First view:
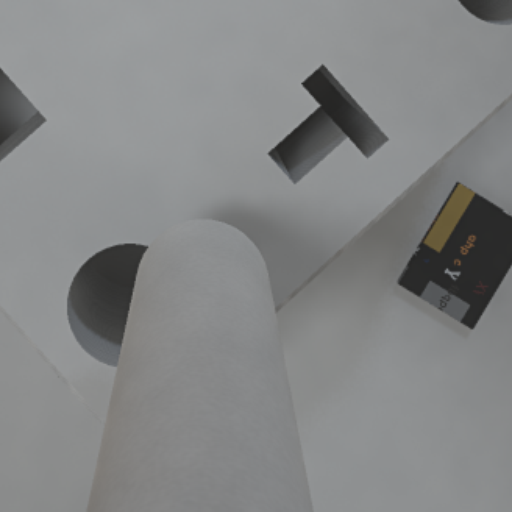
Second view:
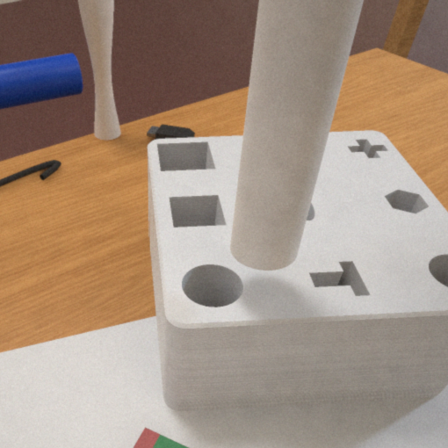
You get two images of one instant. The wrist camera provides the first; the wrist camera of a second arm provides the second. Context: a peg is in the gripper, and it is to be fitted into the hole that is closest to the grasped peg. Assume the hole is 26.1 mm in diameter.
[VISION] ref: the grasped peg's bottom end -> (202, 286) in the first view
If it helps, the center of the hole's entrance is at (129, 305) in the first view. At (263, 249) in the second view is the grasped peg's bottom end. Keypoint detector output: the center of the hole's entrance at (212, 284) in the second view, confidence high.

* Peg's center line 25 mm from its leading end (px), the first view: (202, 333)
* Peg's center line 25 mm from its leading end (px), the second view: (274, 190)
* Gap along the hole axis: 19.7 mm
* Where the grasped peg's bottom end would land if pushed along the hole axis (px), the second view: (254, 286)
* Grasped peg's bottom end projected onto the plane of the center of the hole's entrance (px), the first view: (198, 255)
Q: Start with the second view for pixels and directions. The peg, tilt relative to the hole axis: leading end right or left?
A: Right
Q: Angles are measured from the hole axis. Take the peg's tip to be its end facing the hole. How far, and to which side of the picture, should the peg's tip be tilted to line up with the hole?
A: 2° to the left
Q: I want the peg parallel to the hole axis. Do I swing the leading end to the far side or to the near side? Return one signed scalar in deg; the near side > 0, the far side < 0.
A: -2
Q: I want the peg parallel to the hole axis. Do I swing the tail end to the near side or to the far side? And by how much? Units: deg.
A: 2° to the near side
